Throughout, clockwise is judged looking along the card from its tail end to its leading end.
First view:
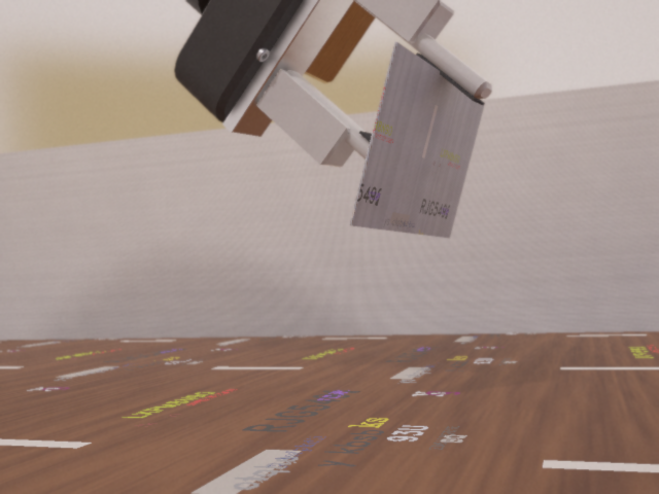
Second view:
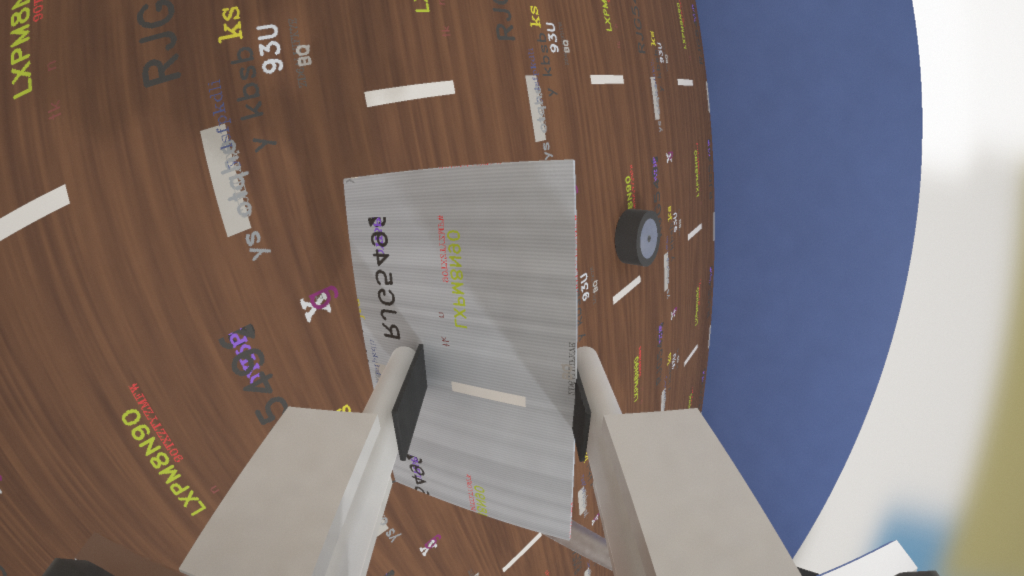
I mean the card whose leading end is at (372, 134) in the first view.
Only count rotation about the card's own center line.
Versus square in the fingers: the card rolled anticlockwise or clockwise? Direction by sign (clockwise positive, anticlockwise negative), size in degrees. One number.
27
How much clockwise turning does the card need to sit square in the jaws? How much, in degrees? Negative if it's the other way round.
-27
